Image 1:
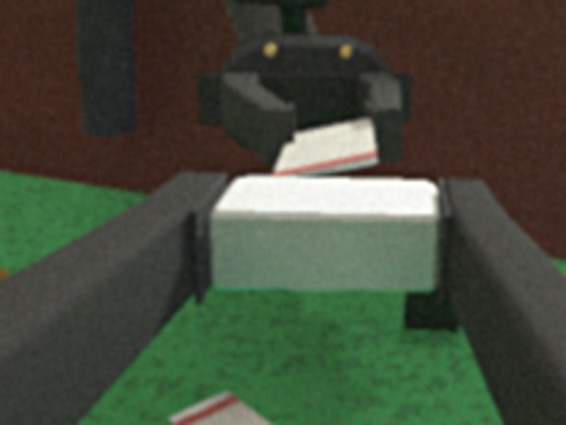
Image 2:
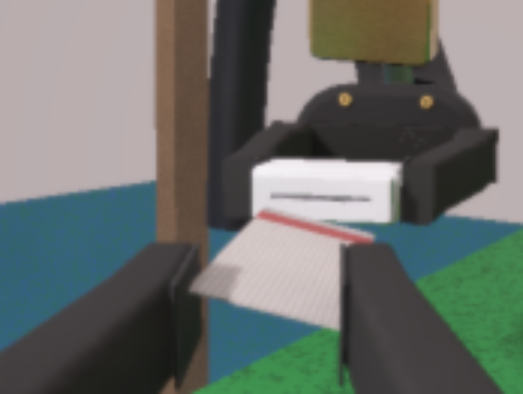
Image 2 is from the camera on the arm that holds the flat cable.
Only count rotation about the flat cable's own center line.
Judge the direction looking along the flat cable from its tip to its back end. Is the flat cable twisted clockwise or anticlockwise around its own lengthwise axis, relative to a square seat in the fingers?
anticlockwise

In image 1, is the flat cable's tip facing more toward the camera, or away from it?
toward

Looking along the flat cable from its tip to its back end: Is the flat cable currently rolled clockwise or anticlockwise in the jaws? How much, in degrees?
13° anticlockwise
